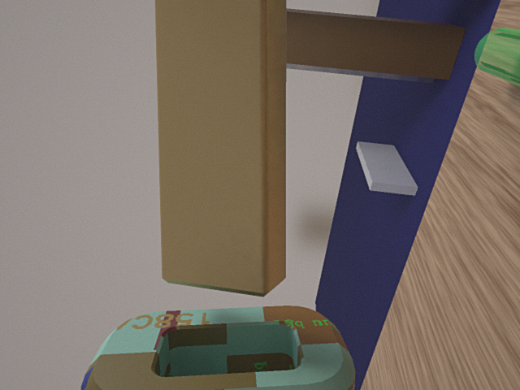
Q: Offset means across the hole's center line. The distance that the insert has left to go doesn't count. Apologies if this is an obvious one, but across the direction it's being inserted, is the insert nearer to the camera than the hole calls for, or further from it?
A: further

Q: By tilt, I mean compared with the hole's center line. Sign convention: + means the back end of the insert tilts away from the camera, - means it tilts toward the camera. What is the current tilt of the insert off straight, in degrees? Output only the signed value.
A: +9

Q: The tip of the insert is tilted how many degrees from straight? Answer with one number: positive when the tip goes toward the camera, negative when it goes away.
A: +9°
